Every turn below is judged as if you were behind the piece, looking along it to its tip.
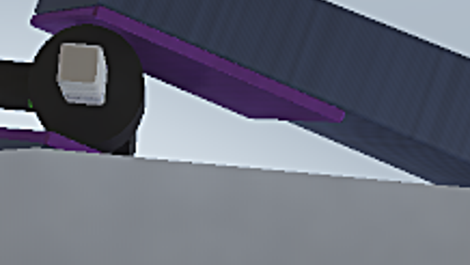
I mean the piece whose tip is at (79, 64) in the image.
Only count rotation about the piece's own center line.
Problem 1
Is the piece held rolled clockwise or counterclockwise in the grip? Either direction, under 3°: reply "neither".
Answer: Clockwise
